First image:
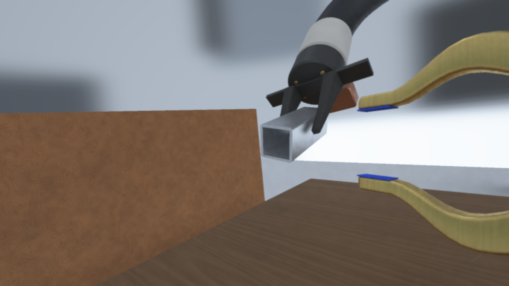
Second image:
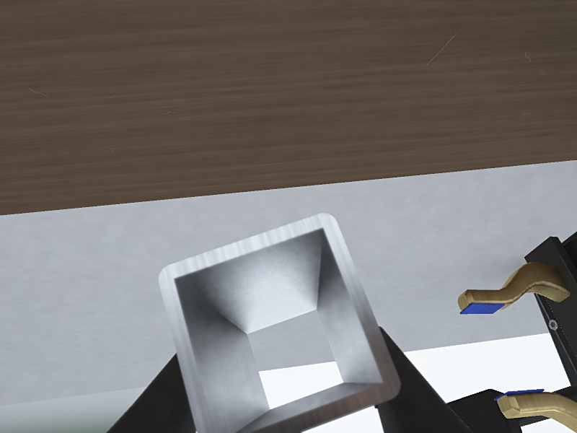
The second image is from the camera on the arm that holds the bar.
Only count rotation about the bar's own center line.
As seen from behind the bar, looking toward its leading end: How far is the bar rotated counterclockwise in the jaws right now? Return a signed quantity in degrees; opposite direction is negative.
19

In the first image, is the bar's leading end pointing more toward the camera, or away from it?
Toward

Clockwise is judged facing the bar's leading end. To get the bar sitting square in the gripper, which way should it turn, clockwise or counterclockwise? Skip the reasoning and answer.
Counterclockwise
